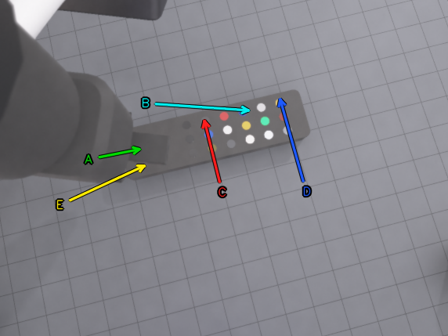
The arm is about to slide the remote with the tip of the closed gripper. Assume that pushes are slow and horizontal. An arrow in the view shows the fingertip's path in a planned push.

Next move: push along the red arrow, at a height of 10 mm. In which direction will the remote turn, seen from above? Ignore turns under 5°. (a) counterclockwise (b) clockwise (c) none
b
